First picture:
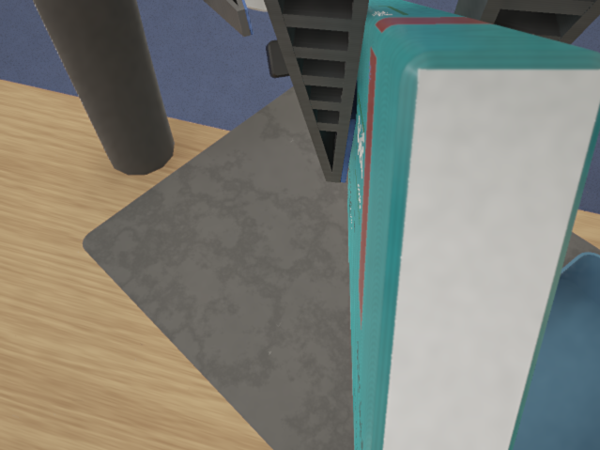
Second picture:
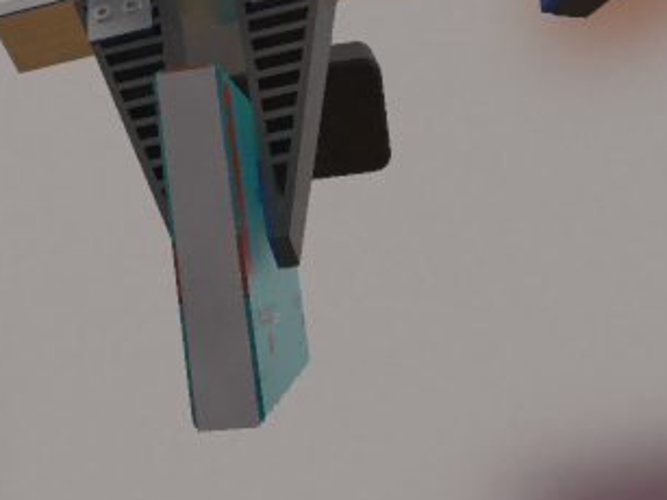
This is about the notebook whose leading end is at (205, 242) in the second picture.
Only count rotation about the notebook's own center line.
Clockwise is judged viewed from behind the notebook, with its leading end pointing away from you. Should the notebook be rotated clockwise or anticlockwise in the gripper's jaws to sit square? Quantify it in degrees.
5 degrees clockwise

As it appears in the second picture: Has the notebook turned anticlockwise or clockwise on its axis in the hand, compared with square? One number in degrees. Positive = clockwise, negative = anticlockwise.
5
